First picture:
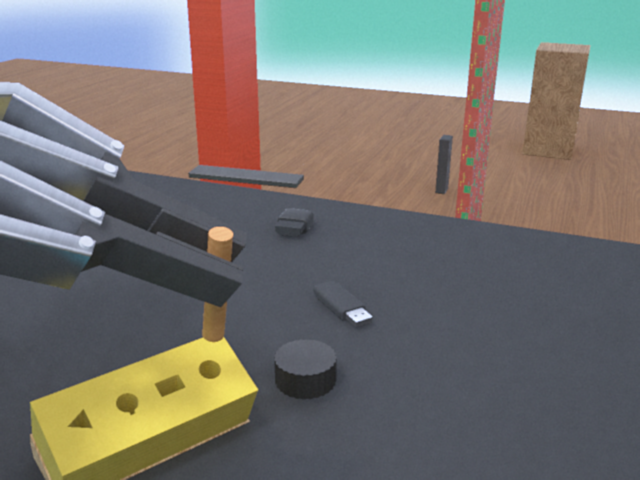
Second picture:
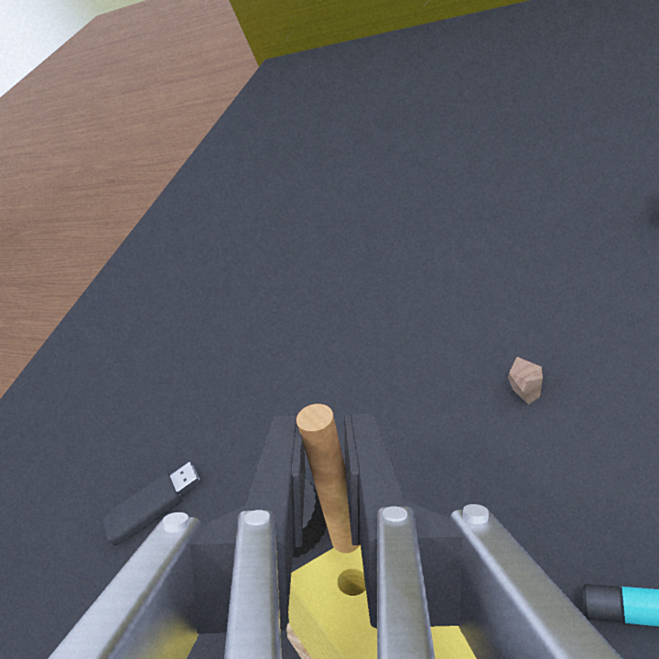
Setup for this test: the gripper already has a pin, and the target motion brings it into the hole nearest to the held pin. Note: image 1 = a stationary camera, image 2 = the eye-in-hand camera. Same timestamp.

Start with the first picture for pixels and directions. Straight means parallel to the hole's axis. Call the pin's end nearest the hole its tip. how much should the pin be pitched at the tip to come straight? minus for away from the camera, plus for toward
-8°
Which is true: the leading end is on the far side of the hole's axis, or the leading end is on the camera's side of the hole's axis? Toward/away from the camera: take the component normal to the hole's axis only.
Far side
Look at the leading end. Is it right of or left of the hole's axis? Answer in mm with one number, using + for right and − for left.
-2.2
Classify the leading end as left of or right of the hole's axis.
Left
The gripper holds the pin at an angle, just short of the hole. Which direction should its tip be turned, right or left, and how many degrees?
Left, 7 degrees
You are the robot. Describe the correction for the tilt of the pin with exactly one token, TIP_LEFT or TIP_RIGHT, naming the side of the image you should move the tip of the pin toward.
TIP_LEFT
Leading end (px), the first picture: (213, 334)
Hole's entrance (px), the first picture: (209, 369)
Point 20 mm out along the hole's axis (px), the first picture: (216, 344)
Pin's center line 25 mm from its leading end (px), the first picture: (216, 292)
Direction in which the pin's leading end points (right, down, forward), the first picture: [-0.14, 0.81, 0.57]
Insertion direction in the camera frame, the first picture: [-0.25, 0.69, 0.68]
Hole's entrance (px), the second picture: (352, 581)
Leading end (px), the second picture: (346, 539)
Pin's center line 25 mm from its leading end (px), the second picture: (334, 490)
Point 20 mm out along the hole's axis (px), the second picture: (353, 543)
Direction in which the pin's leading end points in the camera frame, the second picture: [0.17, 0.78, 0.60]
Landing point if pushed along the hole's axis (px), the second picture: (346, 587)
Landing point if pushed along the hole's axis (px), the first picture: (206, 365)
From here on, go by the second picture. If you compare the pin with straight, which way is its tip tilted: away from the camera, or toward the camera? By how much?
Away from the camera, 6 degrees
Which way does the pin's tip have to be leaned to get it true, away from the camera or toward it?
Toward
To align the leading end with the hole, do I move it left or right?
Right
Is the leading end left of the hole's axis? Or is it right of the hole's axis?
Left
